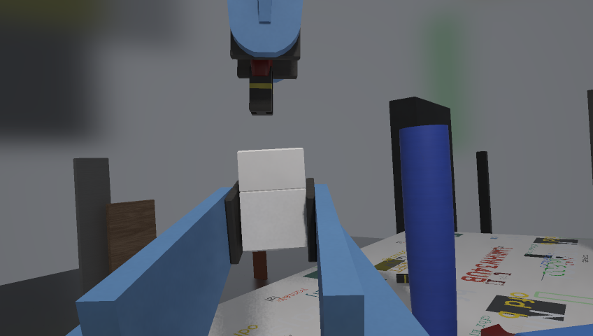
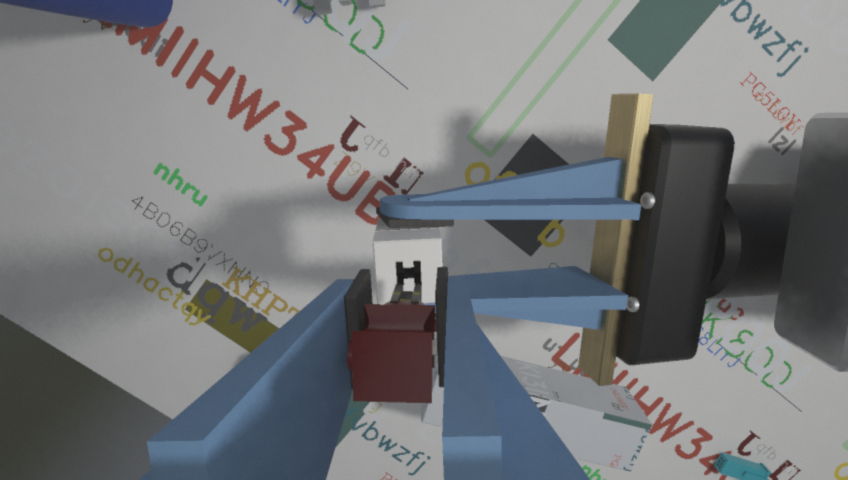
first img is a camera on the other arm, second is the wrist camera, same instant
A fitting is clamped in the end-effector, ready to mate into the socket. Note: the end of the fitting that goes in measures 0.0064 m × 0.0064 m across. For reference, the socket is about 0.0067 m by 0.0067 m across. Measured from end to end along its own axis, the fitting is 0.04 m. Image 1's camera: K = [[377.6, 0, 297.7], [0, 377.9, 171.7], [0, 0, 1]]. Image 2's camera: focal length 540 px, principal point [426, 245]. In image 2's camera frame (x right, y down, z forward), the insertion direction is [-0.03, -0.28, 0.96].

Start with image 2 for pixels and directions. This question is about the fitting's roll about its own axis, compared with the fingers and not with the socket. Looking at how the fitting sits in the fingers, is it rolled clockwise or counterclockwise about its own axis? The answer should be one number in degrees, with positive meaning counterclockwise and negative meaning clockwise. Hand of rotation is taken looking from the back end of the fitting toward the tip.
-3
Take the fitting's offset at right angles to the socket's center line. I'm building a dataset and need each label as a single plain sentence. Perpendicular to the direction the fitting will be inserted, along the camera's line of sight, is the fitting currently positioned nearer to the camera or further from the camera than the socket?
It is positioned further from the camera.
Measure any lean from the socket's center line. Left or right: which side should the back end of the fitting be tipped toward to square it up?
Right
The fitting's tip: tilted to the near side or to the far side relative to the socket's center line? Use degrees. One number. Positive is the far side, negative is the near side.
3
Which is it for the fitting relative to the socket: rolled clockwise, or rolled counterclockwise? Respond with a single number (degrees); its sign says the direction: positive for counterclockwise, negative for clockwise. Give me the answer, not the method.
-3
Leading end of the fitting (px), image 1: [261, 113]
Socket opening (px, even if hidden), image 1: [271, 150]
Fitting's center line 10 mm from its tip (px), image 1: [261, 79]
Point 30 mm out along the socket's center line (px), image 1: [265, 49]
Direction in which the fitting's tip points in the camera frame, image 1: [0.00, 1.00, -0.06]
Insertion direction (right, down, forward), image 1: [0.06, 1.00, 0.01]
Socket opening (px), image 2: [408, 273]
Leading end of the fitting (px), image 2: [408, 296]
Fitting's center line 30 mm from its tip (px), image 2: [397, 345]
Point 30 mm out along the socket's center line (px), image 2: [407, 319]
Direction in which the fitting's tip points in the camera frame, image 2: [0.04, -0.22, 0.97]
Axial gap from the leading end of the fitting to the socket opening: 11 mm
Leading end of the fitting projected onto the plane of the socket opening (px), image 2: [409, 281]
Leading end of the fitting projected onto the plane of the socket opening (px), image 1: [263, 151]
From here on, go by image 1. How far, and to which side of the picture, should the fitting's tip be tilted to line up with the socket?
4° to the right
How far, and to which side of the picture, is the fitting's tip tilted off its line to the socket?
4° to the left
